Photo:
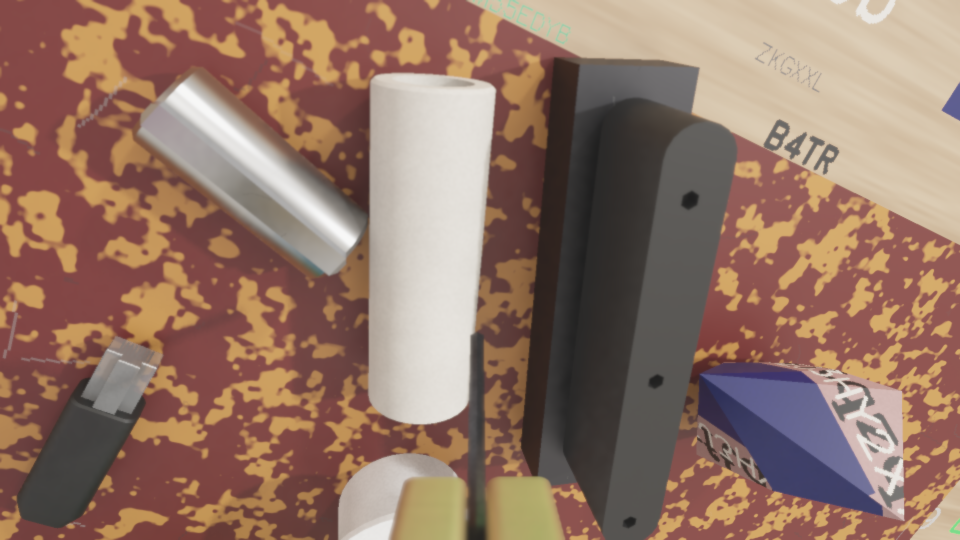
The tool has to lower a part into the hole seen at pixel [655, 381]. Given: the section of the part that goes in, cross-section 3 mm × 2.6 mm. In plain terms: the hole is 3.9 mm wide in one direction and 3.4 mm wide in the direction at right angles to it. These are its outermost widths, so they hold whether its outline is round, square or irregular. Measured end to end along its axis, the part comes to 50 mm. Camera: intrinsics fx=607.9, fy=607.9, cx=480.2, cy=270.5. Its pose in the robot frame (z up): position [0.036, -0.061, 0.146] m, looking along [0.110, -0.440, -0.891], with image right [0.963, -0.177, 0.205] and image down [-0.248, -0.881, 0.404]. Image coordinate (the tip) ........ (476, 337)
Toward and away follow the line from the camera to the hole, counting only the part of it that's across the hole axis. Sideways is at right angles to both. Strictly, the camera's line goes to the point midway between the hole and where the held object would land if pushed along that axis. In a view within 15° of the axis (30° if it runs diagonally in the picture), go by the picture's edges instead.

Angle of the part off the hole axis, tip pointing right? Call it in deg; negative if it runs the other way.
15
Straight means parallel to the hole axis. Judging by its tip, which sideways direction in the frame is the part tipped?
Right
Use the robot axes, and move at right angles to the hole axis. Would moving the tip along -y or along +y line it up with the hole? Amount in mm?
23 mm -y
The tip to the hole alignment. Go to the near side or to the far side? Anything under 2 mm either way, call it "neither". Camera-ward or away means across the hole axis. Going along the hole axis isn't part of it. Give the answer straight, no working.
Far side
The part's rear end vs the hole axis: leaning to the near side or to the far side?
Far side
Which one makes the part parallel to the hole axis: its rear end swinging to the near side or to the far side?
Near side
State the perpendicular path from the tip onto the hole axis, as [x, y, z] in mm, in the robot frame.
[35.8, -22.9, 0.0]
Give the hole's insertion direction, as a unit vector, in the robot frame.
[0.00, 0.00, -1.00]
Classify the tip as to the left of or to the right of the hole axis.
Left
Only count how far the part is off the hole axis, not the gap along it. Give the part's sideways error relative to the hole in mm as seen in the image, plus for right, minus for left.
-26 mm
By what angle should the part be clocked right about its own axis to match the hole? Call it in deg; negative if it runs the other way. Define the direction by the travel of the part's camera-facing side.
3
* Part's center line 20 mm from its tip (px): (476, 415)
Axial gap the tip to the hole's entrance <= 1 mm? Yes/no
Yes
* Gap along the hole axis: 0 mm
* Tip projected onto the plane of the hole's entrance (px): (476, 336)
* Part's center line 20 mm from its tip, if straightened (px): (501, 399)
